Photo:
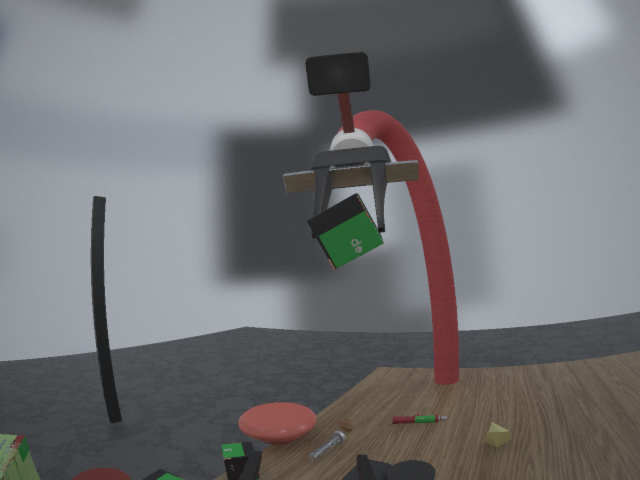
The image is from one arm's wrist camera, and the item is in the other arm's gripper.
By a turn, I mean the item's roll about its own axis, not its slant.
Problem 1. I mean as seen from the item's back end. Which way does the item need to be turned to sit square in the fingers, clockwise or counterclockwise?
counterclockwise
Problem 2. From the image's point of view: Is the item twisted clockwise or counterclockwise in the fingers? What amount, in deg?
counterclockwise, 24 degrees
